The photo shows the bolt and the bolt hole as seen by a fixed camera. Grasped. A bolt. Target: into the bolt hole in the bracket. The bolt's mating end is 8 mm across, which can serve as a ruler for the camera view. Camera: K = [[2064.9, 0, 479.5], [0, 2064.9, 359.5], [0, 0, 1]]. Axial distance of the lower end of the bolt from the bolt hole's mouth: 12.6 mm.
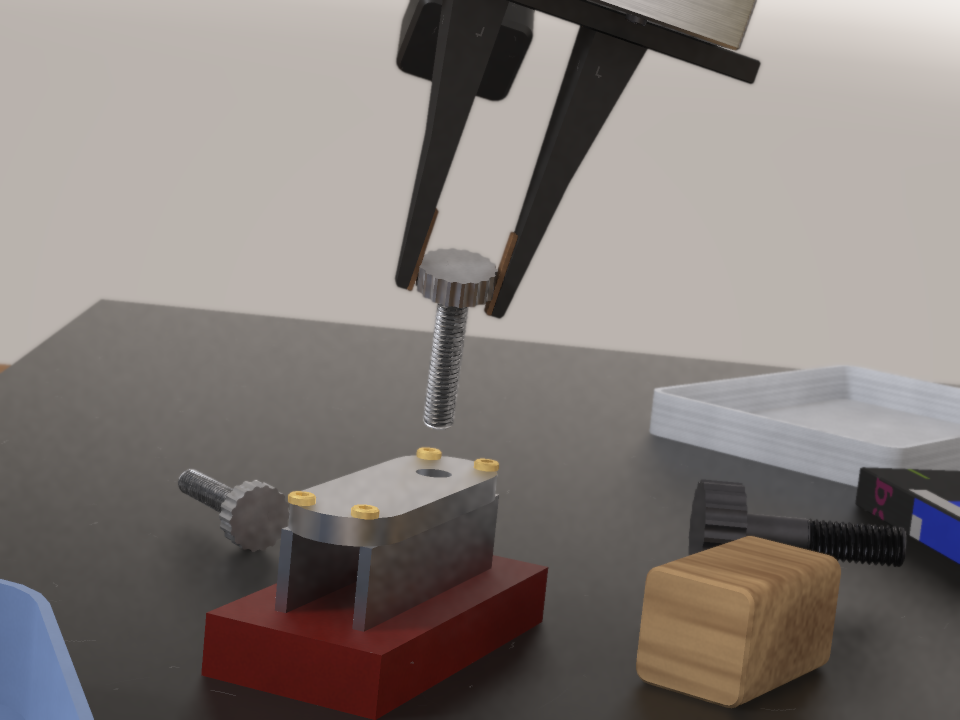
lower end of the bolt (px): x=437, y=422
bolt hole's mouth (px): x=433, y=473
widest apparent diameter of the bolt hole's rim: 36 px
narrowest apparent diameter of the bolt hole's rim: 8 px
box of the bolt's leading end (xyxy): [422, 414, 453, 430]
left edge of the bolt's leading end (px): x=422, y=420
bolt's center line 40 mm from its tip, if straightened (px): x=453, y=263
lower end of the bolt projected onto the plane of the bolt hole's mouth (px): x=433, y=471
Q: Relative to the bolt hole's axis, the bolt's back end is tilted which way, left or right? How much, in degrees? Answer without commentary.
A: right, 1°
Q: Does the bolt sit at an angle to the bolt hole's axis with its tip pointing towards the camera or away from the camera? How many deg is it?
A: away, 19°
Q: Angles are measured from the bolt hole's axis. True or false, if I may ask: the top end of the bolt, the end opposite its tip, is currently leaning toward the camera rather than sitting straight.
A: True
